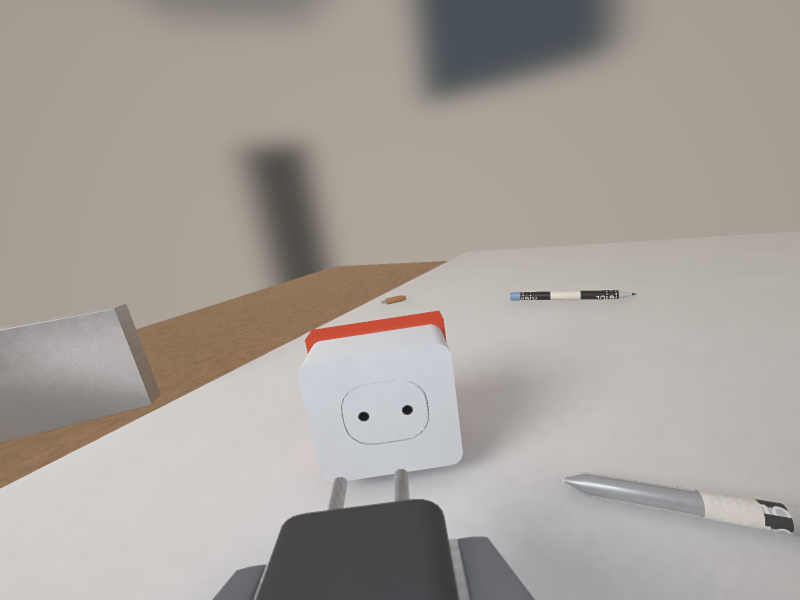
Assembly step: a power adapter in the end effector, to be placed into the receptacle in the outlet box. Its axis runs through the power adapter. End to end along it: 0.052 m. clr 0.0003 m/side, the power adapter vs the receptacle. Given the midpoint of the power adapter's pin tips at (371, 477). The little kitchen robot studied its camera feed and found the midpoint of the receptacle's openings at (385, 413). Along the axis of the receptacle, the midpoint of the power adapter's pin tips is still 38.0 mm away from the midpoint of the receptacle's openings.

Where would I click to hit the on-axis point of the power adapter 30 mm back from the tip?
(362, 585)
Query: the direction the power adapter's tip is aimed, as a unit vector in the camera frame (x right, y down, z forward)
[-0.03, -0.24, 0.97]
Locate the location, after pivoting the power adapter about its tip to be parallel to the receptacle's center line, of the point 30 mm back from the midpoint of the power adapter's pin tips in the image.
(363, 586)
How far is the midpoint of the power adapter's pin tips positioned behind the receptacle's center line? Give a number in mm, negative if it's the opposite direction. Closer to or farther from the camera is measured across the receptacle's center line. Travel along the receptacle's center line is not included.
-3.4
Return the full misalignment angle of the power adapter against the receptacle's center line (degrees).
1 degree
